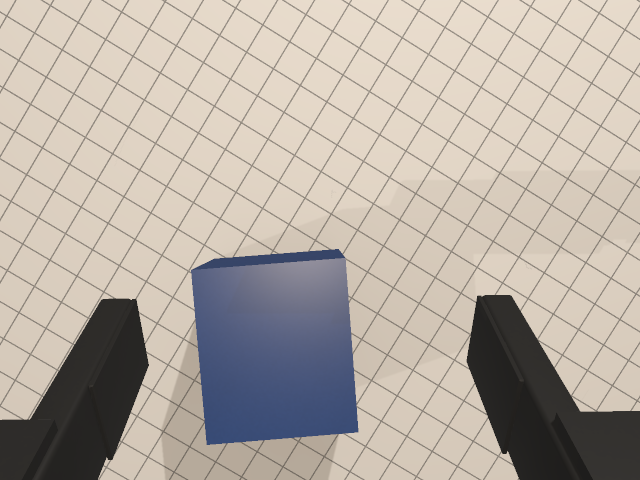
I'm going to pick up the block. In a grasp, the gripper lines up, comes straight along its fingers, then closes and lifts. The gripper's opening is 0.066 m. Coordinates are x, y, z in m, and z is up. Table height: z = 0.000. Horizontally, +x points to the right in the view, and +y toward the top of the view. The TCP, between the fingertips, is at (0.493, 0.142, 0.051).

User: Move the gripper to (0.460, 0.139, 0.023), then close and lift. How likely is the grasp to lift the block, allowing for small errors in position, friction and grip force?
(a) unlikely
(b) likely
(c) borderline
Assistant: a
